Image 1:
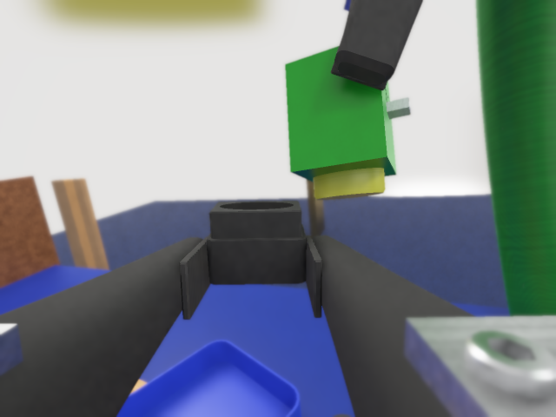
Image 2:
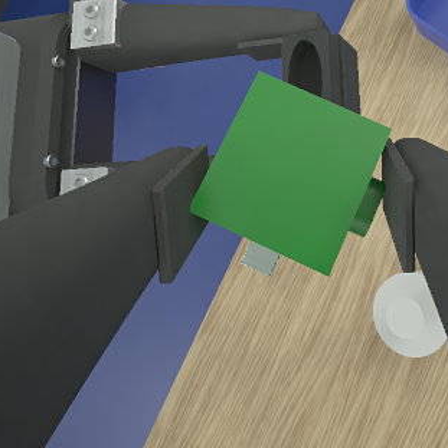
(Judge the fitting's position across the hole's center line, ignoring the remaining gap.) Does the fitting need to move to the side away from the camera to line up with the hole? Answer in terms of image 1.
No
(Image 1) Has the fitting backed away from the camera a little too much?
Yes
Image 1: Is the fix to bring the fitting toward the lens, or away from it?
Toward the lens, 2.5 mm.
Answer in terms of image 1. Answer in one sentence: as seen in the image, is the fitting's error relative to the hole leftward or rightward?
Its error is rightward.
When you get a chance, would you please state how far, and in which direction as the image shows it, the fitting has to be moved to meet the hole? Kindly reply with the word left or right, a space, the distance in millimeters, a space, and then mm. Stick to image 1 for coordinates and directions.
left 30.0 mm
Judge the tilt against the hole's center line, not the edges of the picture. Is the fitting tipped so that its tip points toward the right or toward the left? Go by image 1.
Its tip points toward the right.
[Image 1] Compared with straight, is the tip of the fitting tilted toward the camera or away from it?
The tip is tilted 20° toward the camera.
